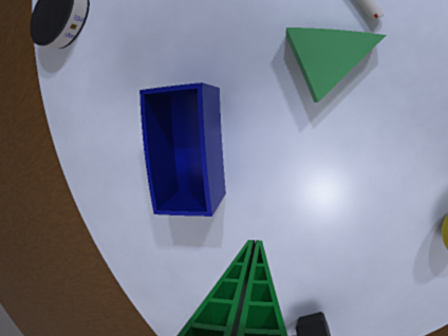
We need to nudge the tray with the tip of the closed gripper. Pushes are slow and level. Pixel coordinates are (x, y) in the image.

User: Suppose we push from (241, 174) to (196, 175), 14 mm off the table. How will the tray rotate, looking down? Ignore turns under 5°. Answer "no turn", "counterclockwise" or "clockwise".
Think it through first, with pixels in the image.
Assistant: In the image, it goes mostly left.
The center of mass is at (187, 146). Projected to the push's height, it's at (191, 145).
The push's line passes below the center of mass.
Pushing left, below the center of mass, turns it clockwise.
Answer: clockwise
